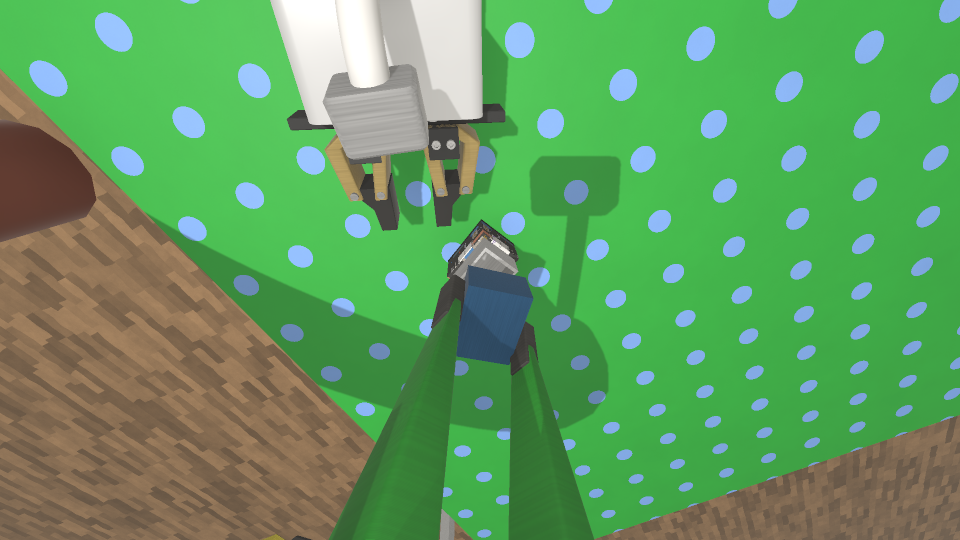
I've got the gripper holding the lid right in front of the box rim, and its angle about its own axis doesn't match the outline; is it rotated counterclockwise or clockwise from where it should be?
It's rotated 24° counterclockwise from where it should be.
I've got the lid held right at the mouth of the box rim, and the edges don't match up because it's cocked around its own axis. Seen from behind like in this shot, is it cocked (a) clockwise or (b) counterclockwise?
b
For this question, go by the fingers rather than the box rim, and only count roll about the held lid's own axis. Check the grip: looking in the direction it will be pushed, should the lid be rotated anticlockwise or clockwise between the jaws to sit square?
It should be rotated clockwise between the jaws.
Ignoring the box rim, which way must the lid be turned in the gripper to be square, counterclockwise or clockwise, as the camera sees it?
It must be turned clockwise in the gripper.
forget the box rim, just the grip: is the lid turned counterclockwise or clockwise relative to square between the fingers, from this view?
counterclockwise
